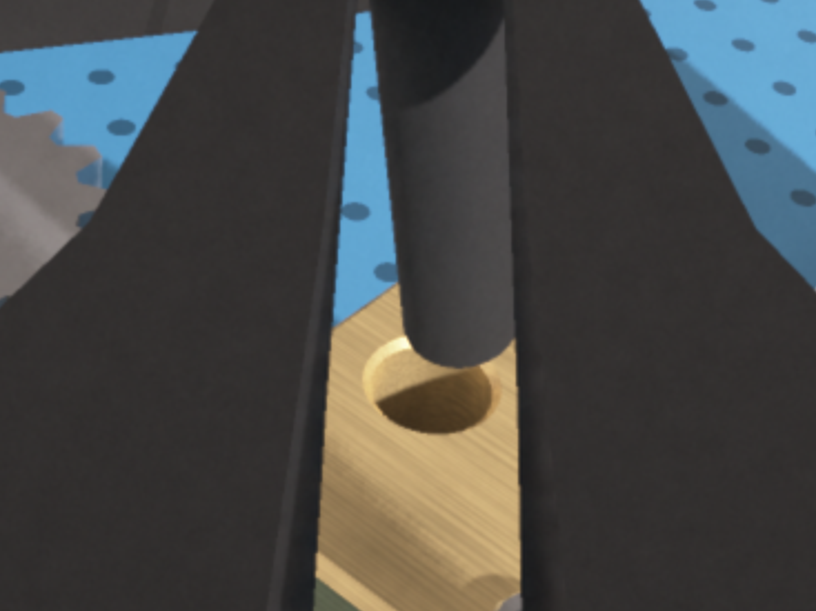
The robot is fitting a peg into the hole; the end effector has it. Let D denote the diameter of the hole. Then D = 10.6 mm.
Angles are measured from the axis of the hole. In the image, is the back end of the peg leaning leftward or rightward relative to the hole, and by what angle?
Leftward, 8°

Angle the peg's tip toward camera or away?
toward

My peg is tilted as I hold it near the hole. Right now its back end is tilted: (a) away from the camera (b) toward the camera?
b

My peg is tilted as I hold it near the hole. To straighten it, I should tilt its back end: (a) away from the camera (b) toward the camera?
a

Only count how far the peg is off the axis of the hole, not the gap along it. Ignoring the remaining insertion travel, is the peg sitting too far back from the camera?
No.

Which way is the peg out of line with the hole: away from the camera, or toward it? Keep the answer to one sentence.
It is out of line toward the camera.

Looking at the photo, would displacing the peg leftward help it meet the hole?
Yes

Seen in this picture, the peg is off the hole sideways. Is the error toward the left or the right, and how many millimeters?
Toward the right, 1.5 mm

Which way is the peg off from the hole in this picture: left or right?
right
